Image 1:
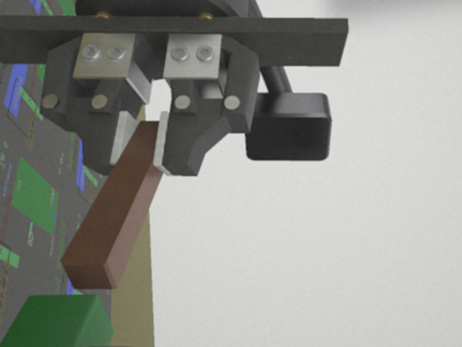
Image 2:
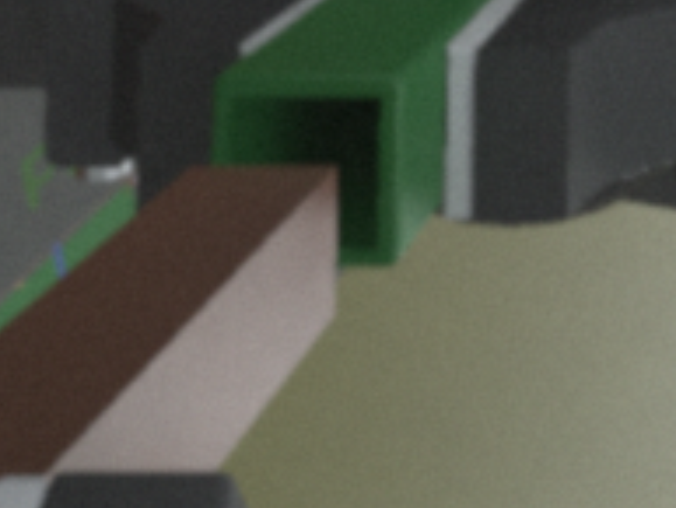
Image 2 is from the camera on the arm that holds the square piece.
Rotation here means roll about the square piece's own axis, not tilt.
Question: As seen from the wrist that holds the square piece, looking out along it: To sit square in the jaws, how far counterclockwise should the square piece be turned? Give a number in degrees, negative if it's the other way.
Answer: 0
